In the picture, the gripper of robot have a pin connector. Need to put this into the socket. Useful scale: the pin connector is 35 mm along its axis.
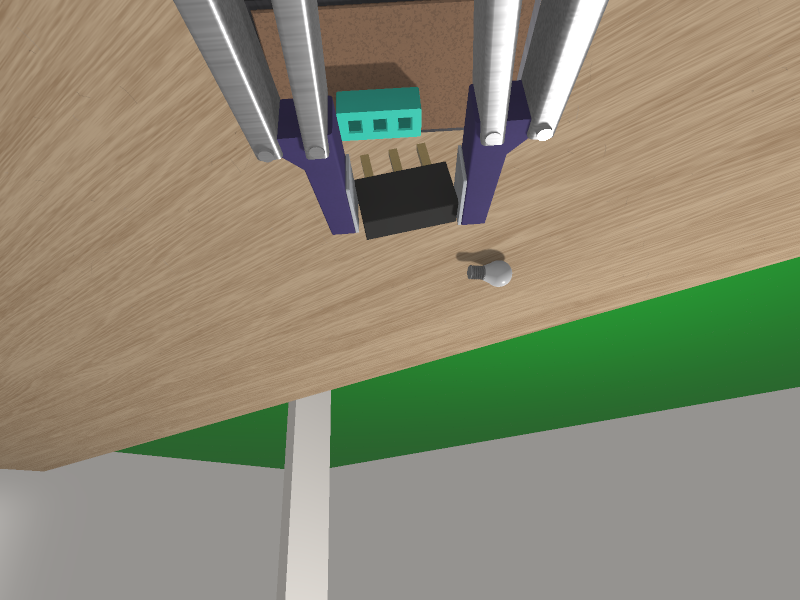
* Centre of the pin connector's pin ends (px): [392, 152]
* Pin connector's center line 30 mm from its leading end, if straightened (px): [396, 207]
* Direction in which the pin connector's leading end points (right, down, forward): [-0.22, -0.91, 0.37]
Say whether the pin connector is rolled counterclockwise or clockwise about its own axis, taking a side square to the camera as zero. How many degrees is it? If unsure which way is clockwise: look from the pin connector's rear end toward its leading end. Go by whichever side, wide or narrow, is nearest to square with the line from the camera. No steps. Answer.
Clockwise, 8 deg
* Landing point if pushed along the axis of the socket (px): [389, 100]
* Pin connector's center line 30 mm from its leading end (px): [408, 211]
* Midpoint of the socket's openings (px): [379, 125]
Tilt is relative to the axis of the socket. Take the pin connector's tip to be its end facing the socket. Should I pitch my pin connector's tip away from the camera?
Yes.
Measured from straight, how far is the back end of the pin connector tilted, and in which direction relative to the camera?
7°, away from the camera
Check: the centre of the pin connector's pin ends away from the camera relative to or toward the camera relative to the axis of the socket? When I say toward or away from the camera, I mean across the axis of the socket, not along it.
Toward
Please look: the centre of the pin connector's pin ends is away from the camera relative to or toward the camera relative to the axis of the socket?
Toward
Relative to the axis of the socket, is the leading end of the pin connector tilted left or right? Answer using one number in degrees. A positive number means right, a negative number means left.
-9
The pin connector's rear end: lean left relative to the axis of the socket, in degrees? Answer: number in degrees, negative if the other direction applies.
-9
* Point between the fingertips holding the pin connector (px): [406, 212]
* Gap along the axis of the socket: 32.7 mm
